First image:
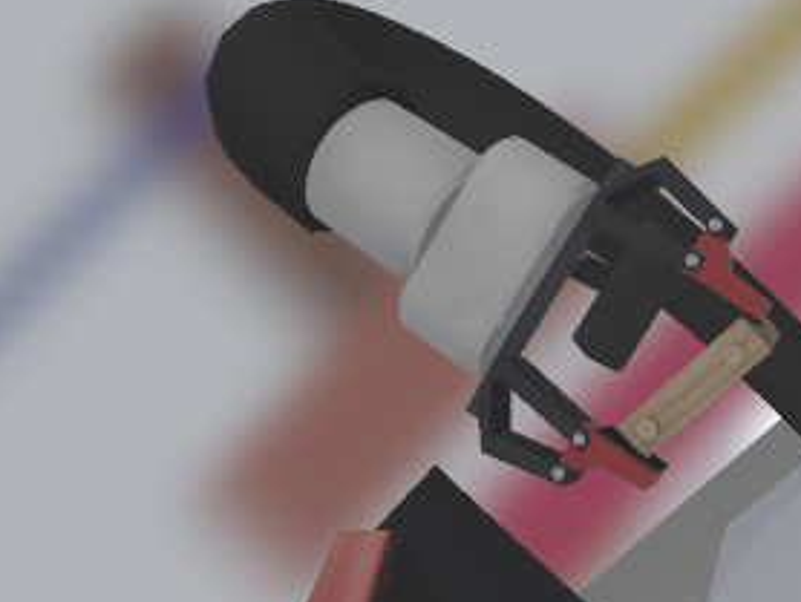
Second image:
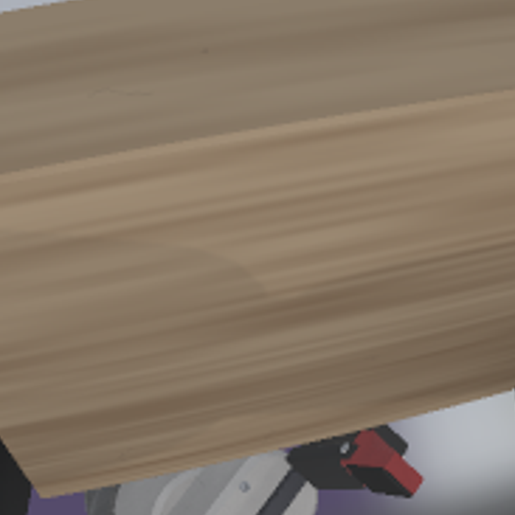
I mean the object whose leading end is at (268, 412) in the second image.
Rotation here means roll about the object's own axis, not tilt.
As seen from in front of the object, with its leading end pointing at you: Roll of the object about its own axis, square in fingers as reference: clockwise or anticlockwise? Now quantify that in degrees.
16° clockwise
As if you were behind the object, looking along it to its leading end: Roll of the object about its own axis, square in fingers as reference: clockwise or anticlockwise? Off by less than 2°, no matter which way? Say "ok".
anticlockwise
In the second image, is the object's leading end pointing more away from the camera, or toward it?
away
